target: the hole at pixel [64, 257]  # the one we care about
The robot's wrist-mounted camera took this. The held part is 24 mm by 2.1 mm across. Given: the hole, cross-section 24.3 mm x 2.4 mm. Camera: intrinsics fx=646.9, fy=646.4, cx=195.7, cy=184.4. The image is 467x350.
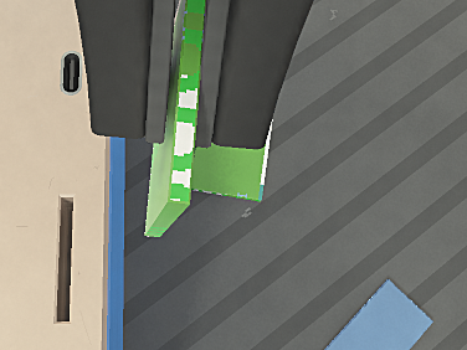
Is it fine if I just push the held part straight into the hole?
Not yet. Swing the held part's upper end 5° left and 6° up in the image, pivoting on its leading end. Roll it 5° counterclockwise, as seen from its upper end. Move the held part 17.8 mm left and 8.9 mm down in the image. Then guide it straight in.
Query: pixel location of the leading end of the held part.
(159, 153)
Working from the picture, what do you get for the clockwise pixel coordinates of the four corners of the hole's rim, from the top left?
(60, 196), (73, 196), (68, 321), (55, 321)
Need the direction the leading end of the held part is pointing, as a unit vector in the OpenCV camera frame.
[-0.14, 0.18, 0.97]
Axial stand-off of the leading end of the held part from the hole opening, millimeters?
Hard to tell from nearly end-on: probably 25 to 39 mm. A look from the side would settle it.
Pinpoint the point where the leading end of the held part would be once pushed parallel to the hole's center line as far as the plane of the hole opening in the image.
(157, 214)
